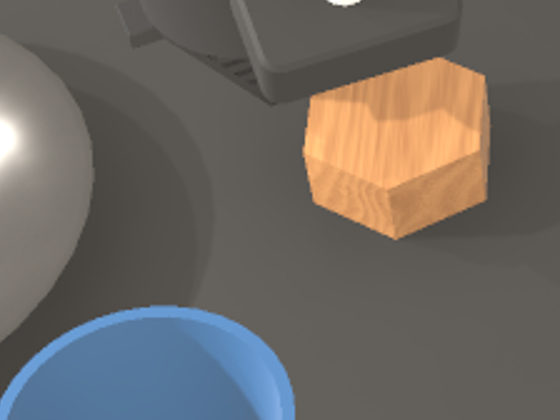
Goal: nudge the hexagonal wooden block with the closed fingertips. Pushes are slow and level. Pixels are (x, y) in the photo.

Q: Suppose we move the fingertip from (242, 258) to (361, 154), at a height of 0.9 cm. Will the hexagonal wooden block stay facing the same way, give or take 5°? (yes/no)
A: no
